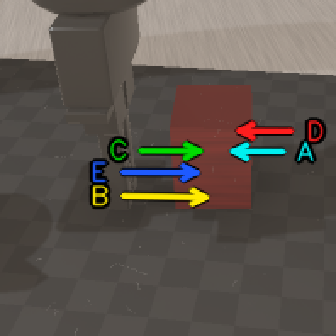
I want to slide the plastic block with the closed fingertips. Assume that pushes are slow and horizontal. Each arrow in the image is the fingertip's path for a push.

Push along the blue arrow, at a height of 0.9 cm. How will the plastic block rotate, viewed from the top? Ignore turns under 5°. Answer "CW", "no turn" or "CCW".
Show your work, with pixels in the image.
The push goes from (122, 172) to (196, 172).
In the image, it goes mostly right.
The center of mass is at (213, 146). Projected to the push's height, it's at (214, 172).
The push's line passes through the center of mass.
Pushing right, through the center of mass, slides it with almost no turn.
Answer: no turn
